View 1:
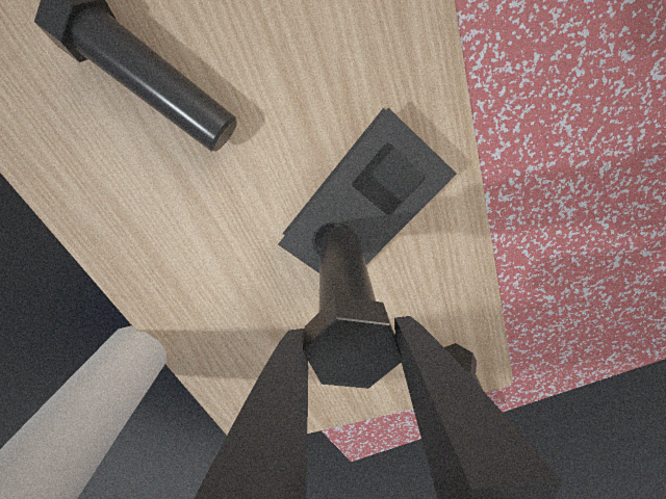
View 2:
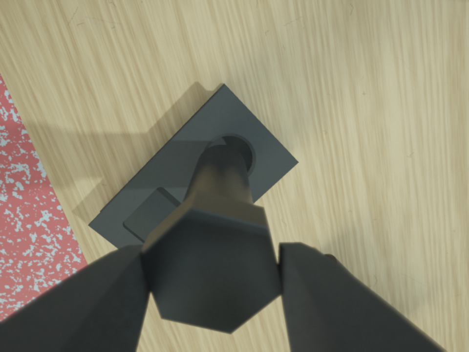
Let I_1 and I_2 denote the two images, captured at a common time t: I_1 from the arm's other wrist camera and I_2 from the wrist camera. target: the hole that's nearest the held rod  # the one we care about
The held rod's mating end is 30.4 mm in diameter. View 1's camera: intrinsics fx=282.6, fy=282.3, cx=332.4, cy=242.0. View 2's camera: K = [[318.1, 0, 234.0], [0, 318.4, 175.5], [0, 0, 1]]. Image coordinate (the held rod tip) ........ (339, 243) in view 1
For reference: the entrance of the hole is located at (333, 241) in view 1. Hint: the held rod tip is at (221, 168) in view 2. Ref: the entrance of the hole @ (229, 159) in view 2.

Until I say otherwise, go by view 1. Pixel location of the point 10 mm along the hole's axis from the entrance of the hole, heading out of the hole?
(333, 247)

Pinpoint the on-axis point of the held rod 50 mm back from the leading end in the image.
(344, 278)

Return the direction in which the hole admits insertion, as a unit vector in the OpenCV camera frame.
[0.01, -0.42, 0.91]

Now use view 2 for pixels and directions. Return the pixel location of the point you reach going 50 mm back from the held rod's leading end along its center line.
(218, 197)

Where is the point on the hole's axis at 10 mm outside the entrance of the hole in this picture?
(229, 164)

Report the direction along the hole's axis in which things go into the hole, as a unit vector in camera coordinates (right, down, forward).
[-0.05, -0.30, 0.95]

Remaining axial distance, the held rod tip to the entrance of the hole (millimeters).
9.8 mm

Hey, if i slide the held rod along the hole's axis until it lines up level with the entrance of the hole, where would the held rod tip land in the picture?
(221, 163)

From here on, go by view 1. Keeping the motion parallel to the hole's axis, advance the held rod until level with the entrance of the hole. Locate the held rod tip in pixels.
(339, 238)

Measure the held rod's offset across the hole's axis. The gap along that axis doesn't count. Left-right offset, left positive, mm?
-5.0 mm

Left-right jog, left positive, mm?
5.0 mm

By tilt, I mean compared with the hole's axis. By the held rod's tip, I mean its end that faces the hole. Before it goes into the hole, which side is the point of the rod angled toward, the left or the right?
It's angled toward the left.

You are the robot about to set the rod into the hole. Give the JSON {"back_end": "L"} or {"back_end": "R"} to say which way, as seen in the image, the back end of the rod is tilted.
{"back_end": "R"}

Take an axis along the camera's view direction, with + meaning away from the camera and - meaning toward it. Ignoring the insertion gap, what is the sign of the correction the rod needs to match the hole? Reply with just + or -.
+

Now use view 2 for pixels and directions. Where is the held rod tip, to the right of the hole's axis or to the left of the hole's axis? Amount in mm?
left, 5.4 mm

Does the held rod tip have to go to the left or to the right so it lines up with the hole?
right
